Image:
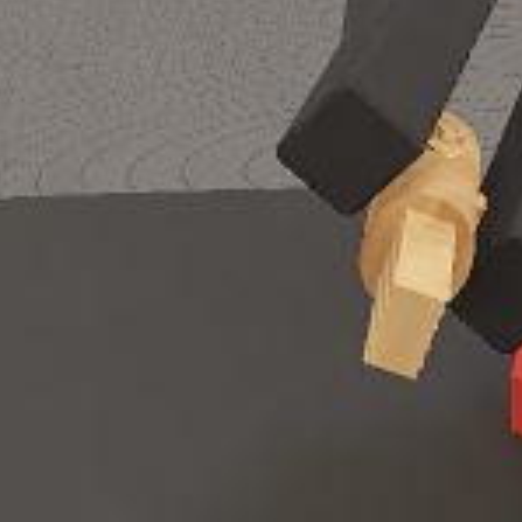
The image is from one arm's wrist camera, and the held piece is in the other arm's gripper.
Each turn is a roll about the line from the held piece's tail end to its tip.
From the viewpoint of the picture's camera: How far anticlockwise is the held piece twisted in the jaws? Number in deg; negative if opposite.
23
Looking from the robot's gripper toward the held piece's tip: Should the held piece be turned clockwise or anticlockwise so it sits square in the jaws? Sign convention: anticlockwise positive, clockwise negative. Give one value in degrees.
23
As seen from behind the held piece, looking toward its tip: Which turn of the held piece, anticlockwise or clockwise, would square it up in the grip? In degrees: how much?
23 degrees anticlockwise
